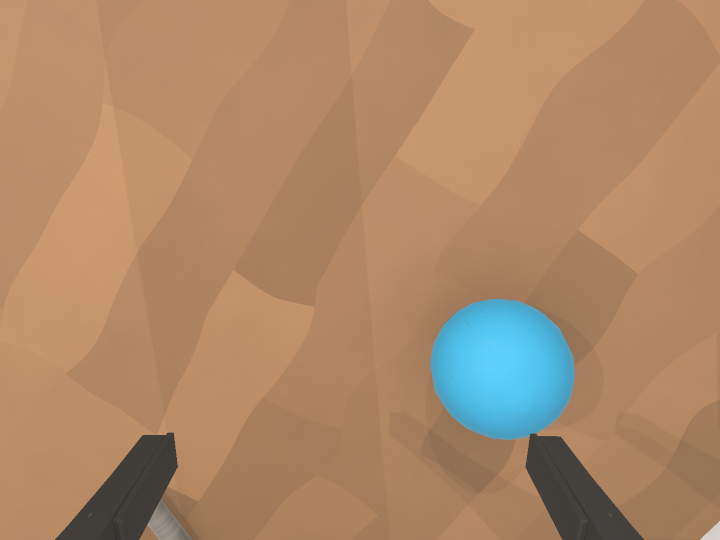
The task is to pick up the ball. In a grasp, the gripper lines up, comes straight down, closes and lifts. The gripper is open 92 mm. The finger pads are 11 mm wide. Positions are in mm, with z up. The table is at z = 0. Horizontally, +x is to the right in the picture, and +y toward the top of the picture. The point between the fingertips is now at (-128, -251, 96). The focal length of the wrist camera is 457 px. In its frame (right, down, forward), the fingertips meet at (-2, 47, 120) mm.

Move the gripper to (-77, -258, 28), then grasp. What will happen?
It's held firmly, and lifts cleanly.

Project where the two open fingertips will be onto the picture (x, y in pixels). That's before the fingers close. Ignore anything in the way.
(366, 352) and (589, 353)
